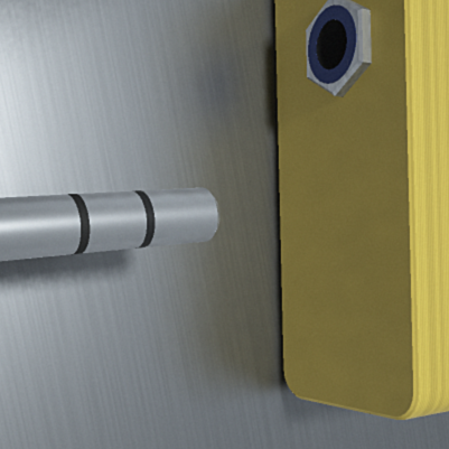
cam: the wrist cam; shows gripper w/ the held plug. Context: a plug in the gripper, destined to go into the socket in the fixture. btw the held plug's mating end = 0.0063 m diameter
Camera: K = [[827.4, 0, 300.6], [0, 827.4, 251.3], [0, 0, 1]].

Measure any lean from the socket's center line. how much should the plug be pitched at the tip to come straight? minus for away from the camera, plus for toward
+2.1°

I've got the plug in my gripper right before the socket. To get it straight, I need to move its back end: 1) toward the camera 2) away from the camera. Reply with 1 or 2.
2

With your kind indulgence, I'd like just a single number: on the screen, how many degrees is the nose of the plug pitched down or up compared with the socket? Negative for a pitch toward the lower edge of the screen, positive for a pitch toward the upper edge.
+3.7°

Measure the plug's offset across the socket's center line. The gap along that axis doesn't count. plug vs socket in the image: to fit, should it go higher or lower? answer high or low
high

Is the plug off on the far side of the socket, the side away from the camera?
No
